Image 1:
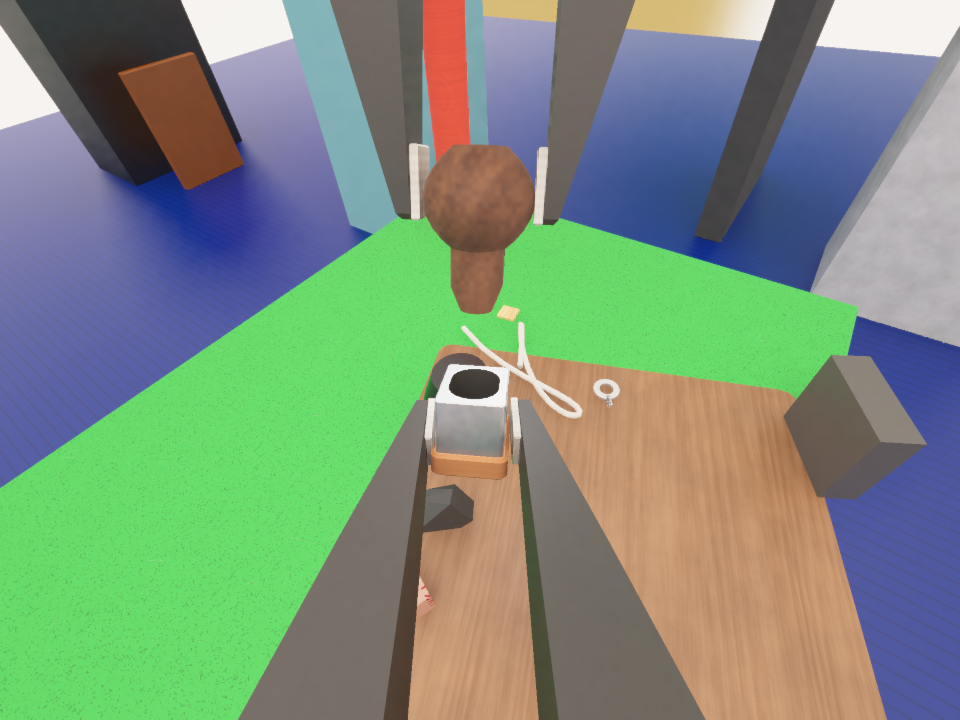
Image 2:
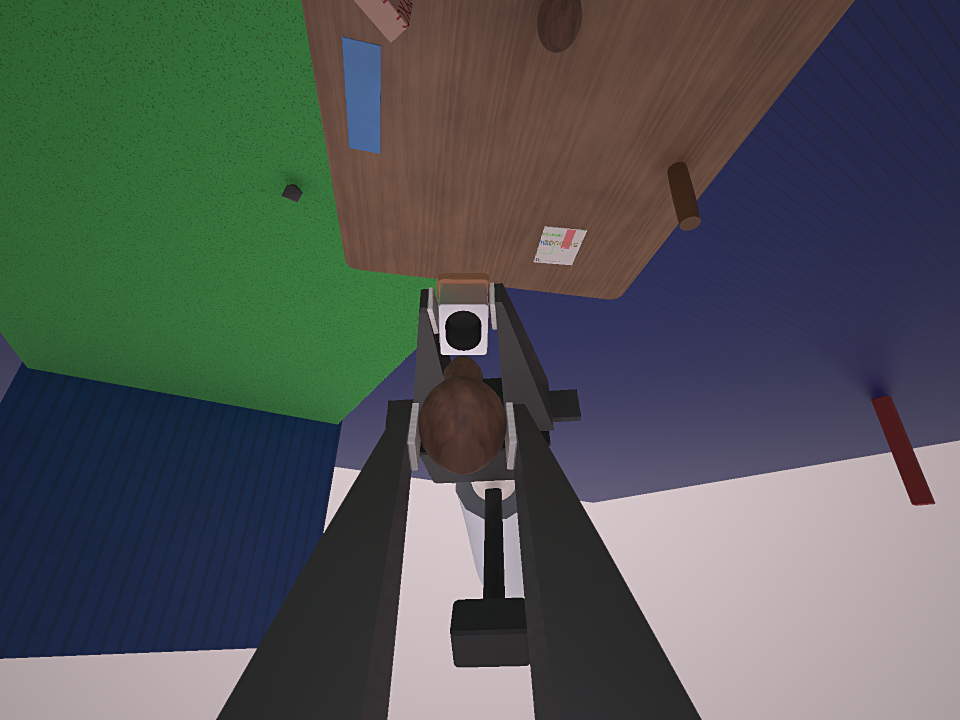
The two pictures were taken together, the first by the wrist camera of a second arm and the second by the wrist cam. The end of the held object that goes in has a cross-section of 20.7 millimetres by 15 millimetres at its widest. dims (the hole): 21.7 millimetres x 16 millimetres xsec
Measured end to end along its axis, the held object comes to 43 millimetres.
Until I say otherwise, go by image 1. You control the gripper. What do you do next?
It's lined up and straight, so push it straight in.
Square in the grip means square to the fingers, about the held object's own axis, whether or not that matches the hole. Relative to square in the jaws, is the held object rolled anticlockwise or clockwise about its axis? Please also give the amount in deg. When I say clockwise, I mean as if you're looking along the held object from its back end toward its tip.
0°
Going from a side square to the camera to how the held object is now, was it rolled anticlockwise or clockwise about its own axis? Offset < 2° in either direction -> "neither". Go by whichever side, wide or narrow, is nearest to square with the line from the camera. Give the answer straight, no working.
clockwise
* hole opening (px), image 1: [474, 383]
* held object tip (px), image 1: [476, 307]
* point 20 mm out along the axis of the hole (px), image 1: [476, 324]
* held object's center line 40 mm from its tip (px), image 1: [480, 160]
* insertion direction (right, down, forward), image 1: [-0.03, 0.91, 0.40]
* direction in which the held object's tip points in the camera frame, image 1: [-0.03, 0.91, 0.40]
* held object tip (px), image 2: [463, 368]
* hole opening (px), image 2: [463, 331]
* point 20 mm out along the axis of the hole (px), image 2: [463, 360]
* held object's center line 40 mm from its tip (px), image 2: [462, 447]
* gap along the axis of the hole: 25.3 mm
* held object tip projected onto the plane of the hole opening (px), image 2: [463, 331]
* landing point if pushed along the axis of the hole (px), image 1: [474, 383]
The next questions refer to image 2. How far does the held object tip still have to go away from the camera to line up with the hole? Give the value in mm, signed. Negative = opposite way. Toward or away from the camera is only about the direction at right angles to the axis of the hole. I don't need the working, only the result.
0.0
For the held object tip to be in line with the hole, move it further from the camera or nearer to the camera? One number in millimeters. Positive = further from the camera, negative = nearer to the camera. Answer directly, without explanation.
0.0
